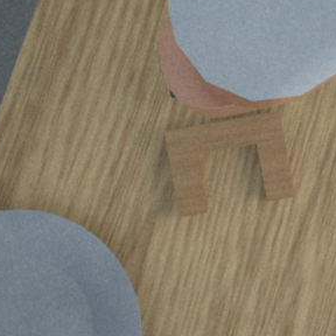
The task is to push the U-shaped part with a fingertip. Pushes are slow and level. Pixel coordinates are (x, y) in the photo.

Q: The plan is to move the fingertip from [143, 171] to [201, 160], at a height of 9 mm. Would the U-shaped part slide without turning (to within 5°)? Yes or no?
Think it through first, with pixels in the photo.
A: In the photo, it goes mostly right.
The center of mass is at [228, 156].
The push's line passes through the center of mass.
Pushing right, through the center of mass, slides it with almost no turn.
Answer: Yes
